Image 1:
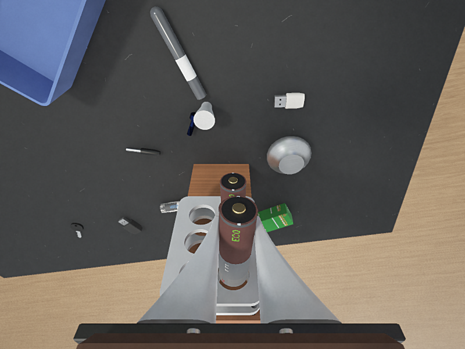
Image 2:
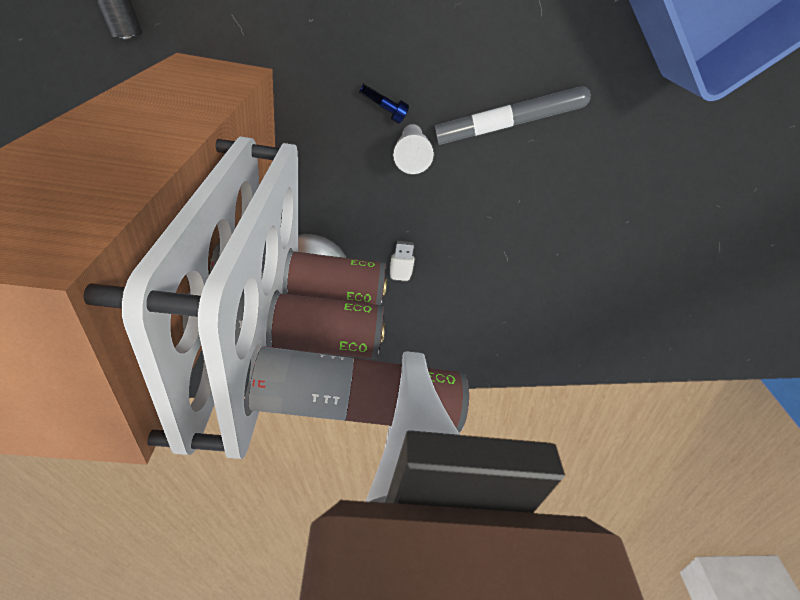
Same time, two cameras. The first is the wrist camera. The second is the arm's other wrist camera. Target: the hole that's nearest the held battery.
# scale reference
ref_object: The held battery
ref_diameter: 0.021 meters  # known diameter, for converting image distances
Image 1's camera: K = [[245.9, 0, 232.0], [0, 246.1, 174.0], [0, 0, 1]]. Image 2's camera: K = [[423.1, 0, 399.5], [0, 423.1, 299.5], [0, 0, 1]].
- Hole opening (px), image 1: x=233, y=274
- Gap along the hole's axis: 0.5 mm
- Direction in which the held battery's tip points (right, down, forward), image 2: [-0.98, -0.15, -0.13]
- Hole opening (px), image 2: x=254, y=379
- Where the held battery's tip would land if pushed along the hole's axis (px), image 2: x=254, y=377
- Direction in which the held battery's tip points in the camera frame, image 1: [-0.04, 0.76, 0.65]
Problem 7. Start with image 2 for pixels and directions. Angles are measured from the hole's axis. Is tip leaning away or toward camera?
toward
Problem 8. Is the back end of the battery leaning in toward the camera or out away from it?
away
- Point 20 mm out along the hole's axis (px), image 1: x=233, y=259
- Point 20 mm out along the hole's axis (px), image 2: x=315, y=385
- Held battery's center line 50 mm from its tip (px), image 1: x=236, y=231
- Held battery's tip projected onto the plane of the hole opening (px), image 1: x=233, y=273
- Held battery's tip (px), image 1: x=233, y=272
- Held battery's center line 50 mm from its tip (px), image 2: x=404, y=395
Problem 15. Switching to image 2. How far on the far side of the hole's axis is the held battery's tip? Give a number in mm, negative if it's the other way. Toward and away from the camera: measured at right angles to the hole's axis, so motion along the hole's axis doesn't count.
+0.4
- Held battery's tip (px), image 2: x=256, y=377
